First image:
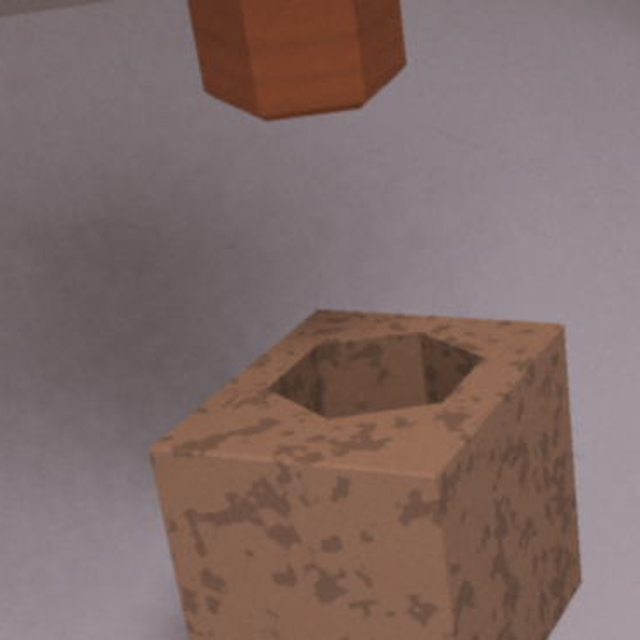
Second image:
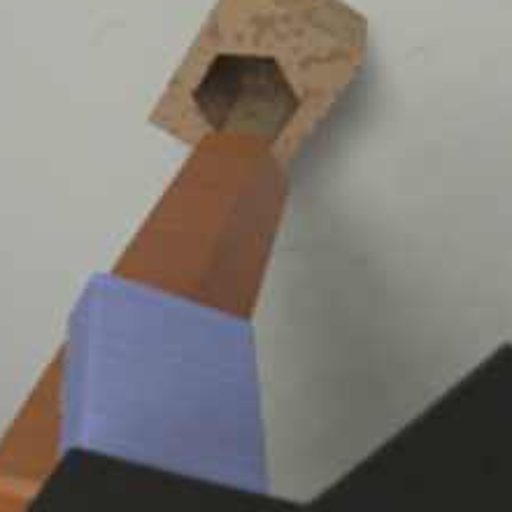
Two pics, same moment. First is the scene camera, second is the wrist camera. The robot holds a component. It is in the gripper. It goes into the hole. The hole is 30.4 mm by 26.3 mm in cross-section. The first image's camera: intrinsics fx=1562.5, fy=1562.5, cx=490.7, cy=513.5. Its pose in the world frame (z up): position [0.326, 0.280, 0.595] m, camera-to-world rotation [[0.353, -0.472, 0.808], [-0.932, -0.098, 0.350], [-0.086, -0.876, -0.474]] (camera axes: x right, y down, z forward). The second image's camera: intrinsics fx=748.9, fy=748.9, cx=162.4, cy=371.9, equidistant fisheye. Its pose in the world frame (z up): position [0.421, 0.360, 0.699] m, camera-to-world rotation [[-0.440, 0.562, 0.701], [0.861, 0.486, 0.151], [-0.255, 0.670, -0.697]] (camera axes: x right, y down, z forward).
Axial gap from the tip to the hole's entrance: 39.2 mm
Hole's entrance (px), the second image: (246, 99)
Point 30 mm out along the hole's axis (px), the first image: (347, 160)
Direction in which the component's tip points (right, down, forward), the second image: [0.25, -0.57, 0.78]

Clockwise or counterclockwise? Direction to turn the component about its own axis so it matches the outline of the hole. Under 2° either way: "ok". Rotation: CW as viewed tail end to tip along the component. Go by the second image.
ok
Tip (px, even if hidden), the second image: (234, 179)
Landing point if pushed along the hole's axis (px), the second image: (259, 113)
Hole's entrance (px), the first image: (375, 373)
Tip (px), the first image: (307, 86)
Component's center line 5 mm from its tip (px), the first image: (301, 48)

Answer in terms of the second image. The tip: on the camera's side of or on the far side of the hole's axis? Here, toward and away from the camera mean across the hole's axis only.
Far side
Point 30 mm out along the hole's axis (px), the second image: (225, 146)
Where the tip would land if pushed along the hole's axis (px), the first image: (346, 366)
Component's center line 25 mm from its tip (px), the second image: (212, 223)
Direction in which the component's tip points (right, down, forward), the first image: [0.07, 0.81, 0.58]
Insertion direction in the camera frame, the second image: [0.26, -0.67, 0.70]

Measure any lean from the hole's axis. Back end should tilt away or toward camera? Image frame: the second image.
away
